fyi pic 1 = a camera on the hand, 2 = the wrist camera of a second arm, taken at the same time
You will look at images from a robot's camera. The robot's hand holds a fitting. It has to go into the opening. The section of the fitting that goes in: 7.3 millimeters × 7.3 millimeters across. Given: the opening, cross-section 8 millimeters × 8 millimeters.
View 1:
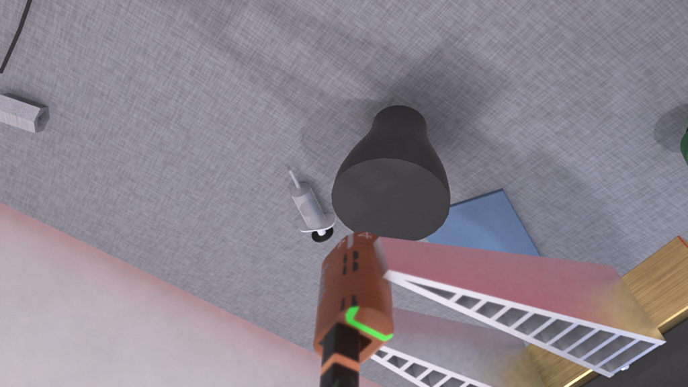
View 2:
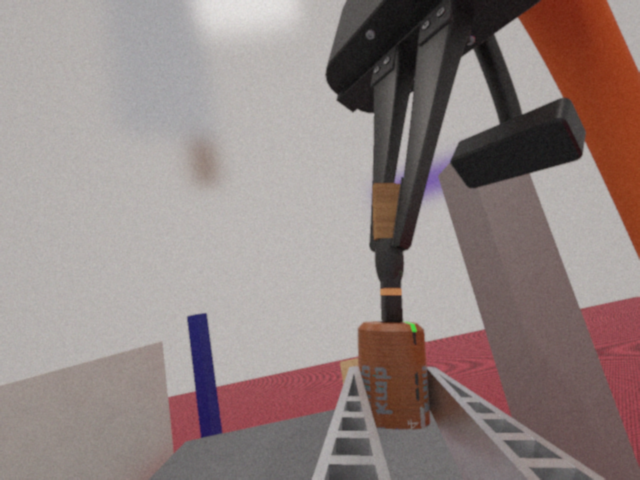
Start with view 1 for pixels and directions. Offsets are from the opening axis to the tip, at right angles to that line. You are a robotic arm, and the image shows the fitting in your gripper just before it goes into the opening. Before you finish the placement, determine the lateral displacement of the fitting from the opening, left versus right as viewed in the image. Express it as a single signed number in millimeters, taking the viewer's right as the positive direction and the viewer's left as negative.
-3.0 mm

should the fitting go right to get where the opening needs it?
yes

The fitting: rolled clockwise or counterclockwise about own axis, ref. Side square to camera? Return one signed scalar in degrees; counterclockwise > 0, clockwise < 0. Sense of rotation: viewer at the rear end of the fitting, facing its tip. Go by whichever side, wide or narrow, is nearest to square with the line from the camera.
-29

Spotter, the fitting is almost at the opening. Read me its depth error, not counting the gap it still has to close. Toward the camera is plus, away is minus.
+3.3 mm

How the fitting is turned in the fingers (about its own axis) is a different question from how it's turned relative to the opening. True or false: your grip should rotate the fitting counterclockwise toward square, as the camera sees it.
True
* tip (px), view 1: (341, 333)
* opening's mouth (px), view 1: (352, 342)
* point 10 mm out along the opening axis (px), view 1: (351, 374)
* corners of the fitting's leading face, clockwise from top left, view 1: (336, 320), (361, 331), (346, 346), (322, 336)
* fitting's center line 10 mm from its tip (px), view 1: (340, 365)
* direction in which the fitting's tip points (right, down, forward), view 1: [0.04, -0.55, 0.83]
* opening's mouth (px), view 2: (391, 322)
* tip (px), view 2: (392, 321)
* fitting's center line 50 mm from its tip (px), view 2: (386, 201)
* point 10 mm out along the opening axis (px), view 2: (390, 296)
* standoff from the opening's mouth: 0.2 mm
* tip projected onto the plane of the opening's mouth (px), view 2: (392, 321)
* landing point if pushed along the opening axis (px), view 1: (341, 333)
